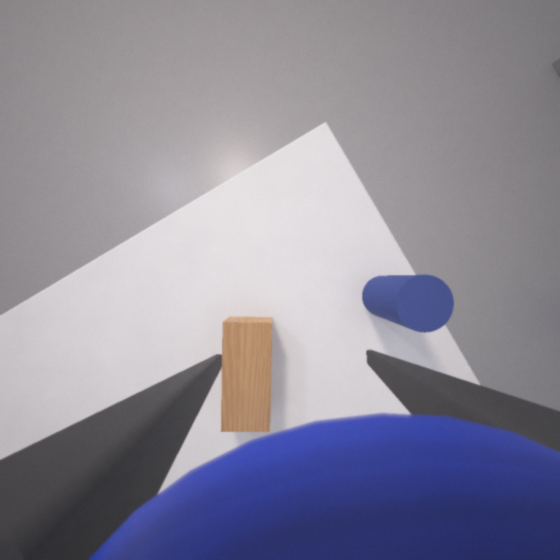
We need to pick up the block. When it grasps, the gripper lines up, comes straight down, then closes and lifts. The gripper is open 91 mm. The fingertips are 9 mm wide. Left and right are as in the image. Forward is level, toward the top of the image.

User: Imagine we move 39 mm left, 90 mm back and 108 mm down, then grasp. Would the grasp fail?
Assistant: No.

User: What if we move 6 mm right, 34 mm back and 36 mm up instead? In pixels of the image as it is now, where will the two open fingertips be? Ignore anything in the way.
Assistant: (218, 454) and (404, 448)

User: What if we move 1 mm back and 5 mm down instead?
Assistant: (223, 358) and (363, 354)

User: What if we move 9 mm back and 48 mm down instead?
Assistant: (234, 352) and (345, 348)

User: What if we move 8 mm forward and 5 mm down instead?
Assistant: (223, 345) and (363, 341)
